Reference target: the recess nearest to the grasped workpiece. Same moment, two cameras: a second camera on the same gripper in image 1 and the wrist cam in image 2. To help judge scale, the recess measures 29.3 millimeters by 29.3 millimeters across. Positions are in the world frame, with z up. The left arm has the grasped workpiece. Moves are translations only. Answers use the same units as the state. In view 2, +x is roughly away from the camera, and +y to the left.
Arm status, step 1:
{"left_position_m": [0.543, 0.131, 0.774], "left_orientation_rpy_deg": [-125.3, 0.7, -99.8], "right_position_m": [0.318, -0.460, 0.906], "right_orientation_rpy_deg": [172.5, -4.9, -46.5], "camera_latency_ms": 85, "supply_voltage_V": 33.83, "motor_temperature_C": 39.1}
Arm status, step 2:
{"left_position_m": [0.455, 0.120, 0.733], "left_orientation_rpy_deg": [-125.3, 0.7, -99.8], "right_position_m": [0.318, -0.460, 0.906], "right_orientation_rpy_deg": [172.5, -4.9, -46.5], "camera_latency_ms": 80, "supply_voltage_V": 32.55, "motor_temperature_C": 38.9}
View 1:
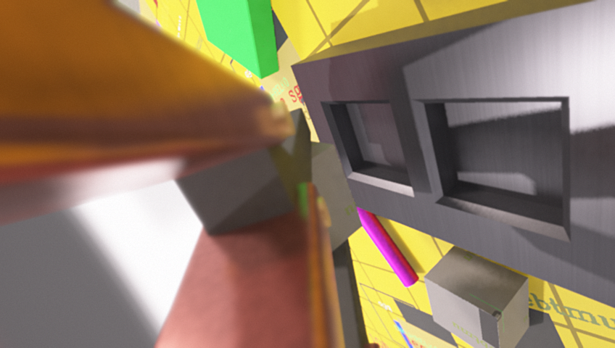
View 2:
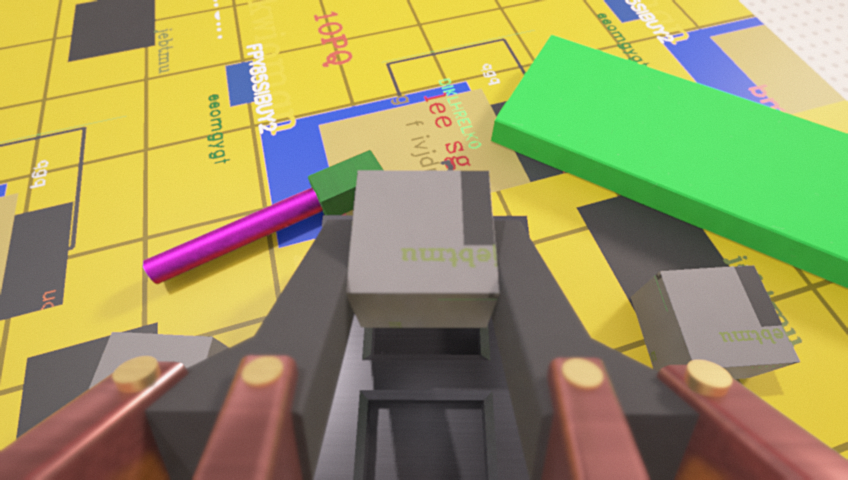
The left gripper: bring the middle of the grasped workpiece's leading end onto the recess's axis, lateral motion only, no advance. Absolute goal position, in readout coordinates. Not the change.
[0.455, 0.119, 0.733]

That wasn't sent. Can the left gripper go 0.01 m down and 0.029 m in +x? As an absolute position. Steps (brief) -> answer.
Now at [0.455, 0.120, 0.733]
Move by [0.029, 0.000, -0.010]
x: 0.455 + 0.029 = 0.484
y: 0.120 + 0.000 = 0.120
z: 0.733 - 0.010 = 0.723
So: [0.484, 0.120, 0.723]
